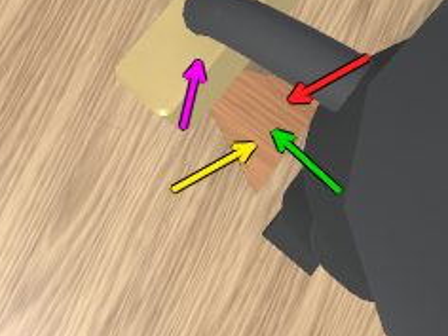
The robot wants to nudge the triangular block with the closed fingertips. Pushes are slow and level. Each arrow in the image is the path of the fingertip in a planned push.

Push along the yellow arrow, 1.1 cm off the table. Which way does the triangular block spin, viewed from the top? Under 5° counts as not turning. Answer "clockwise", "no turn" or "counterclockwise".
counterclockwise
